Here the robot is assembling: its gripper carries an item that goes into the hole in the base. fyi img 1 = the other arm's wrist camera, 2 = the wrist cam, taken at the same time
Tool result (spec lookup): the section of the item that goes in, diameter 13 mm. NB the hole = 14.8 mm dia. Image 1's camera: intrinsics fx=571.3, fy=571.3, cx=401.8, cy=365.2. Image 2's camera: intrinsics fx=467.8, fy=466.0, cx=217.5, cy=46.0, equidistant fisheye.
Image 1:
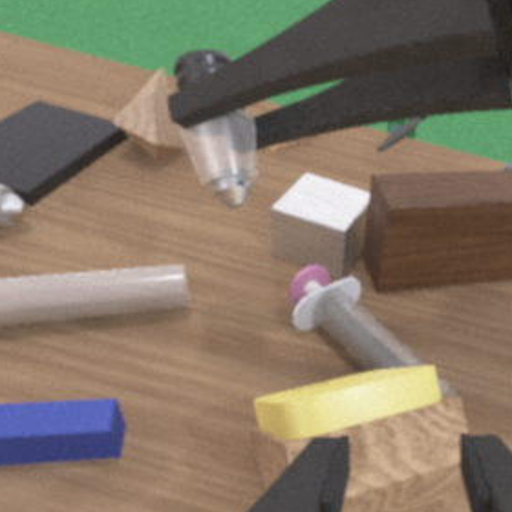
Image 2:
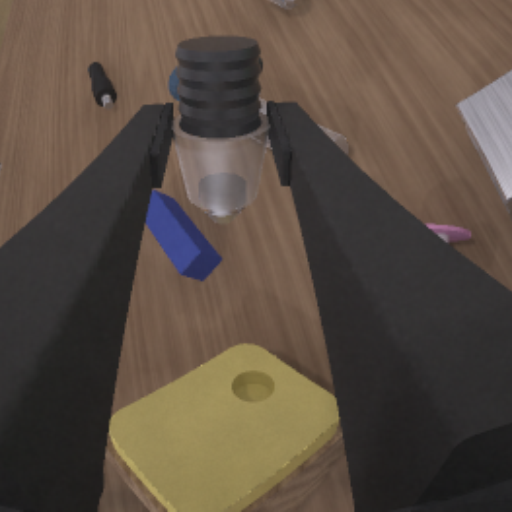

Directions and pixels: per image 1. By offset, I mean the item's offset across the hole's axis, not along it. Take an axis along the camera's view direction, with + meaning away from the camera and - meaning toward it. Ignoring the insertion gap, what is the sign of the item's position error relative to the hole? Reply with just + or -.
-
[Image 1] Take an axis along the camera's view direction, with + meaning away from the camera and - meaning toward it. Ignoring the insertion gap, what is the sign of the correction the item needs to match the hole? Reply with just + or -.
+
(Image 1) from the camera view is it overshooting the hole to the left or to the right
to the left
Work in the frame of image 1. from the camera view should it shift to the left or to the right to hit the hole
to the right
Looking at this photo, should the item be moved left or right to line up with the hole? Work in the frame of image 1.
It should be moved right.
